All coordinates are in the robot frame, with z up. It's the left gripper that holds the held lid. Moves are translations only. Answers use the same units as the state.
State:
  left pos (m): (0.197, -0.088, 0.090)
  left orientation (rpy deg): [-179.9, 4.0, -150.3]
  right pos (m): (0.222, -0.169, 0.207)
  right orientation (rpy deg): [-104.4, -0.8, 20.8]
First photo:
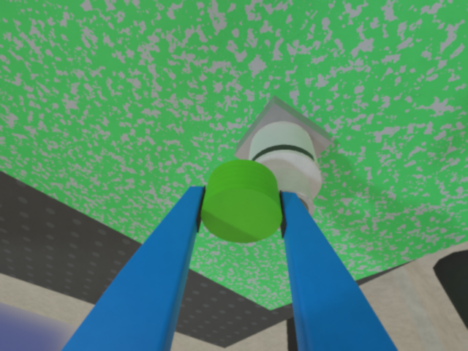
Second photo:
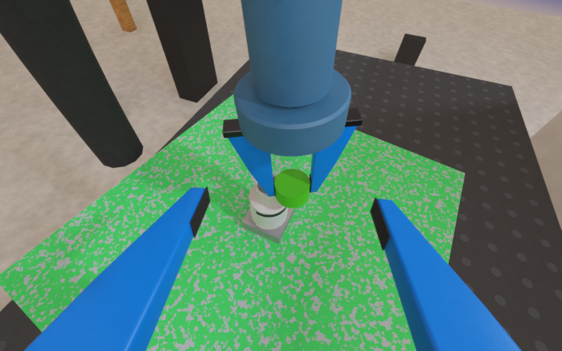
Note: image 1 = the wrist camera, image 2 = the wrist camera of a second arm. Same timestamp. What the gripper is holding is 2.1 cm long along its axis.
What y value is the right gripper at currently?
-0.169 m
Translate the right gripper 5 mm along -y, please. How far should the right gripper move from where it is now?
(0.000, -0.005, 0.000)
